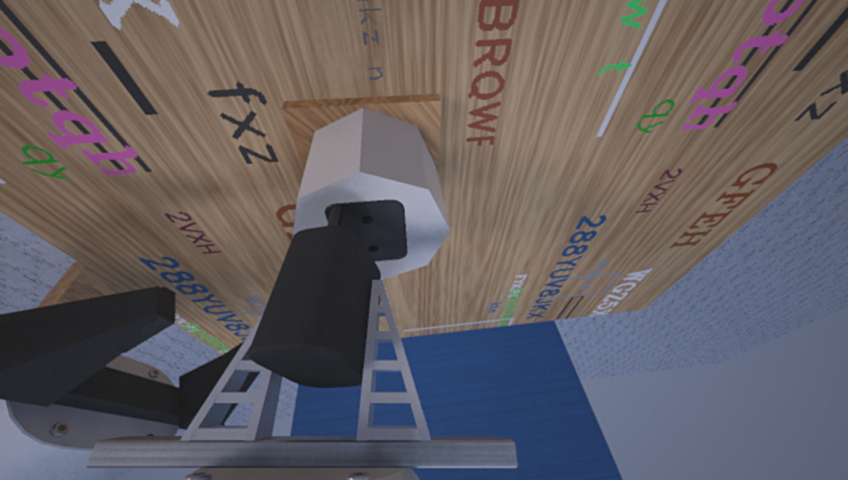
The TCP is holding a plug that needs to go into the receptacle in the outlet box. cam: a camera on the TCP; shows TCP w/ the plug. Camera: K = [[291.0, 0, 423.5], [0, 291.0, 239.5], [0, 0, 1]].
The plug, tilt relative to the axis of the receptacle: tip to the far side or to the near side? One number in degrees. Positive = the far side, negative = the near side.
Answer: -2

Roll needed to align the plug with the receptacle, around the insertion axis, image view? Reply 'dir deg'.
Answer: cw 12

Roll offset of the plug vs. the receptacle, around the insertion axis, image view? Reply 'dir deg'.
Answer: ccw 12

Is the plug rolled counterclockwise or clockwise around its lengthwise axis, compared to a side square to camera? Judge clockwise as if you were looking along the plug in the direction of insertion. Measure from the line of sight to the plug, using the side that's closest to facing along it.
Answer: counterclockwise

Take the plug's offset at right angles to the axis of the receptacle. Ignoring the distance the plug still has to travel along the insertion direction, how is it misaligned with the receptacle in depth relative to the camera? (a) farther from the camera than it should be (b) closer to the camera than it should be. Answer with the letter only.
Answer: b

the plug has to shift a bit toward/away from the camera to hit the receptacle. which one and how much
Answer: away, 6.4 mm

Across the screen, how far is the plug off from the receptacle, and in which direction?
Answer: 9.4 mm to the left

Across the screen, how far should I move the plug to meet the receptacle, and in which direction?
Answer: 9.4 mm to the right

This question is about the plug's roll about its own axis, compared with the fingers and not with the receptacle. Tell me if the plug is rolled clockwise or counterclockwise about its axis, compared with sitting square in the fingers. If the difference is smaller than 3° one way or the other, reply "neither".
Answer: counterclockwise
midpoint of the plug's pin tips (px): (348, 224)
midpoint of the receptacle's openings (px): (370, 235)
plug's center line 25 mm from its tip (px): (336, 275)
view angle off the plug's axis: 48°
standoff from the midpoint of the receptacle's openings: 0.5 mm
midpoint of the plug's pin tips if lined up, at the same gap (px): (370, 236)
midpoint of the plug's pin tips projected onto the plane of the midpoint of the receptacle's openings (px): (348, 223)
